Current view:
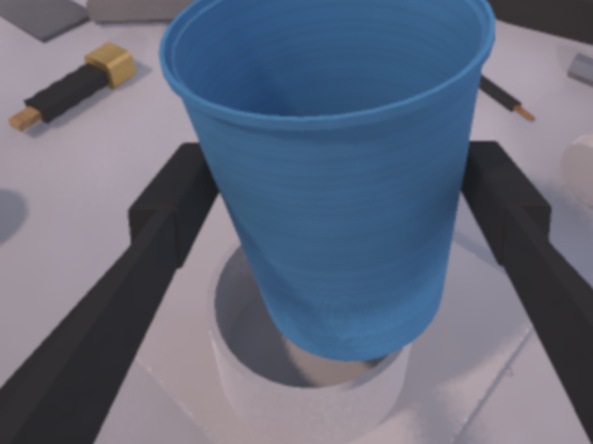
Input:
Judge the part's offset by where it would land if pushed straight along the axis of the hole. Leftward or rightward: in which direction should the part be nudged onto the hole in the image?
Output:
Leftward
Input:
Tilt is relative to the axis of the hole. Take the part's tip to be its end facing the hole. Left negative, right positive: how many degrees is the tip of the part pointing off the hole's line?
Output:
6°
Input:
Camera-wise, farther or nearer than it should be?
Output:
Nearer
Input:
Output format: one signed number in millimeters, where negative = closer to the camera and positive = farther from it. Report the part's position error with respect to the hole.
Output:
-1.3
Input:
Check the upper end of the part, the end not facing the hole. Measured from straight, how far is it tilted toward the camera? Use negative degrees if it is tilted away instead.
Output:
-5°
